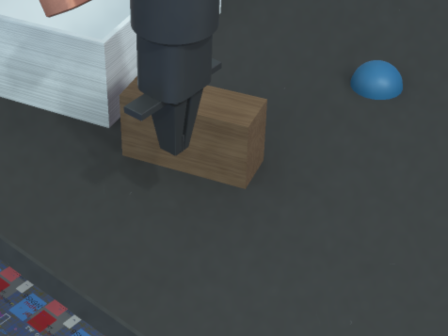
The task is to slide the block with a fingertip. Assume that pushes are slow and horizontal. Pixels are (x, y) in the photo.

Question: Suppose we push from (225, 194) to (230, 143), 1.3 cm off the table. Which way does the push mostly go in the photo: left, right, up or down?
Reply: up

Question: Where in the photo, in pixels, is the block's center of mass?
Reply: (192, 128)

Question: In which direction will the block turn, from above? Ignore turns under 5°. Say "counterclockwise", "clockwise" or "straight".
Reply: counterclockwise
